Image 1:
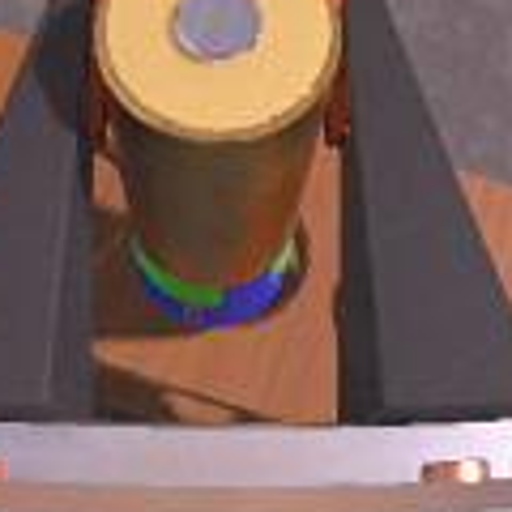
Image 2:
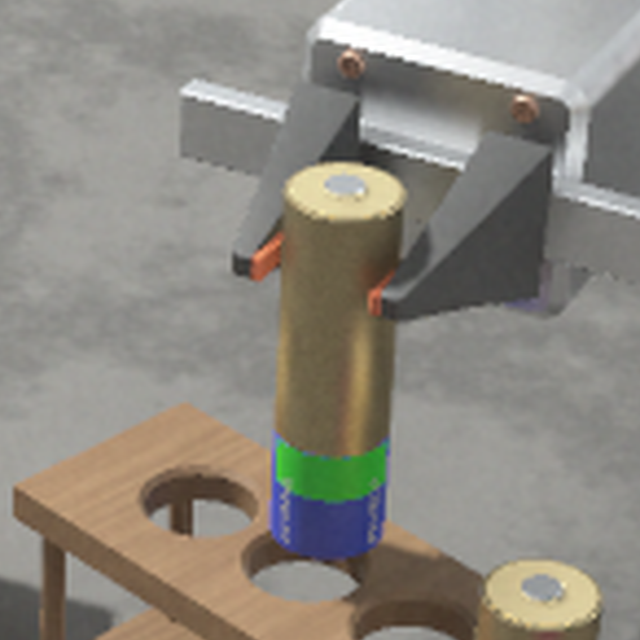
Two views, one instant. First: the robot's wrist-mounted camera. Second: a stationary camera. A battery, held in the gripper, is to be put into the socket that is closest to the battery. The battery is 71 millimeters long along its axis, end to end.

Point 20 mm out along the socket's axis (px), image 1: [230, 209]
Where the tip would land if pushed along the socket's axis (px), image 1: [211, 269]
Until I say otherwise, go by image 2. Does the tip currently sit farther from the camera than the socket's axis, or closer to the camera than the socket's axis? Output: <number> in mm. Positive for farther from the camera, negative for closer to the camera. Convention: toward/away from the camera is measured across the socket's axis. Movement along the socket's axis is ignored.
1.5
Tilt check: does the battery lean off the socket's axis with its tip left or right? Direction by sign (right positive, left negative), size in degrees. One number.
0
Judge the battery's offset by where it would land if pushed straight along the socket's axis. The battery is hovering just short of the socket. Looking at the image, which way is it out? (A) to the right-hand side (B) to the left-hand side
A
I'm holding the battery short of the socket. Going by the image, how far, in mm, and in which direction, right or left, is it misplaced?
3.5 mm, right
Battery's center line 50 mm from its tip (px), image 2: [339, 291]
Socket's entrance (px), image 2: [305, 563]
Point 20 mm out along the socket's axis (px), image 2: [311, 473]
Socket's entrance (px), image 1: [228, 251]
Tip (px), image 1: [211, 255]
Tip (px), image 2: [326, 528]
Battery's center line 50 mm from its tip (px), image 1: [215, 118]
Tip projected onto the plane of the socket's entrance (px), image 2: [324, 560]
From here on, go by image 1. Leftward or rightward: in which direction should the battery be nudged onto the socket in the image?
Rightward
